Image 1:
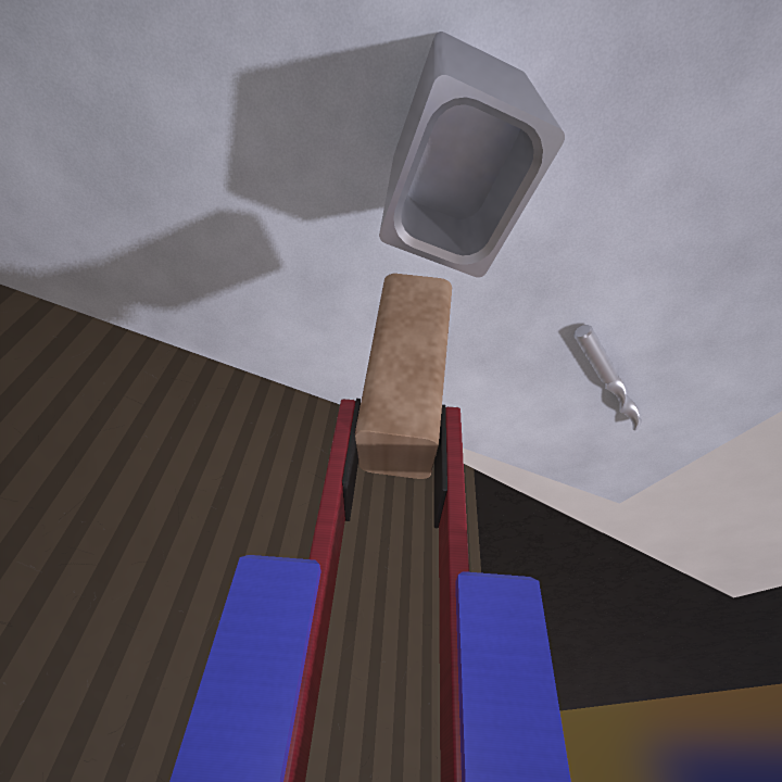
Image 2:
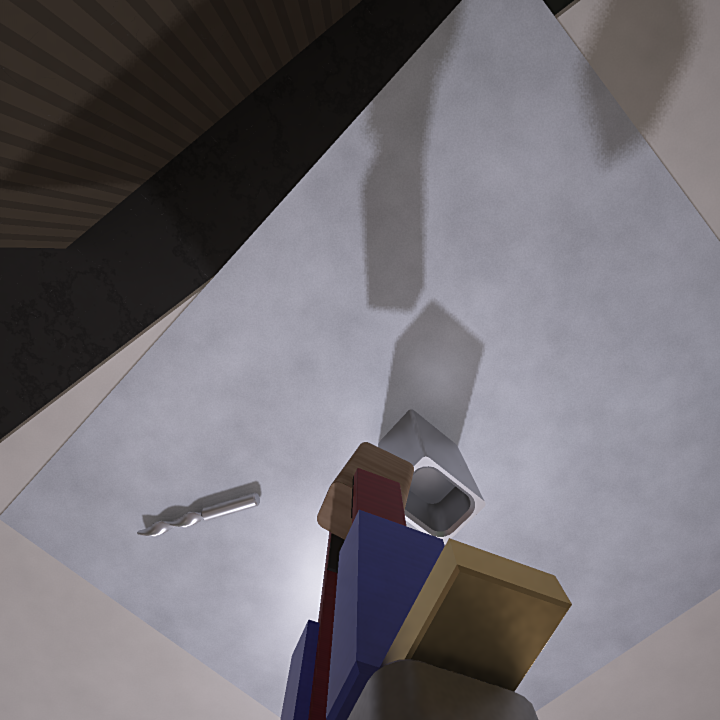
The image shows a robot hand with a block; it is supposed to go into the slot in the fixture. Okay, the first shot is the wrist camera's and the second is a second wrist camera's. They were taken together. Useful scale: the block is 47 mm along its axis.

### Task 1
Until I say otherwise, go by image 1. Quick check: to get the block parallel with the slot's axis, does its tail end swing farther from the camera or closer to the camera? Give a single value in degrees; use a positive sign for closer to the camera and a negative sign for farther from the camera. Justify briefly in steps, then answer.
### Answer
Tip at [415, 308]
30 mm back along its center line: [403, 396]
If it were straight, that would be at [412, 379]
The difference has a component of 20.0 px farther from the camera
At about 2.75 px/mm, that's 20.0 / 2.75 = 7.3 mm
Its tail end leans asin(7.3 / 30) = 14° that way, so its tip points closer to the camera
Answer: 14
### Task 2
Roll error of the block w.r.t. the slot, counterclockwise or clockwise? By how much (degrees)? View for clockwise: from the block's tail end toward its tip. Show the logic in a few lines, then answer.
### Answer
Across its tip, its midline runs from [384, 305] to [447, 312]
Matched to the slot, that would run from [385, 298] to [445, 318]
So it's rolled about 18° counterclockwise
Answer: 18° counterclockwise
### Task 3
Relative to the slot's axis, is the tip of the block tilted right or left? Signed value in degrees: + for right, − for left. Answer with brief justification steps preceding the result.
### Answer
Tip at [415, 308]
30 mm back along its center line: [403, 396]
If it were straight, that would be at [412, 379]
The difference has a component of 10.3 px left
At about 3.9 px/mm, that's 10.3 / 3.9 = 2.6 mm
Its tail end leans asin(2.6 / 30) = 5° that way, so its tip points right
Answer: 5
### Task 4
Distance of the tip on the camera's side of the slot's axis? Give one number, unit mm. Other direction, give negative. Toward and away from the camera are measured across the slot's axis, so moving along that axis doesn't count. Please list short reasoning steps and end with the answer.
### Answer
Image 1: tip at [415, 308], slot at [463, 191]
Image 2: tip at [381, 470], slot at [434, 502]
Let g be the gap along the axis, d the offset away from image 1's camera, and s the offset to the right in image 1
s ≈ -13.3 mm
In image 1 it looks 28.7 mm out along the axis: 0.37 g + 0.92 d + 0.13 s = 28.7
In image 2 it looks -19.2 mm out along the axis: 0.58 g - 0.43 d + 0.7 s = -19.2
Solving: g = 5.8 mm, d = 30.8 mm
Answer: -30.8
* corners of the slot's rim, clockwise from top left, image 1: [446, 96], [546, 142], [477, 265], [393, 233]
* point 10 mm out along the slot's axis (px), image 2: [437, 515]
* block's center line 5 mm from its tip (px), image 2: [379, 474]
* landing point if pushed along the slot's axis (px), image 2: [380, 463]
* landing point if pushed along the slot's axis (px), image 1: [416, 297]
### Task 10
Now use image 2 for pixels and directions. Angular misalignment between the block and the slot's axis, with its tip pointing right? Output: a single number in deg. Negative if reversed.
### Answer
10
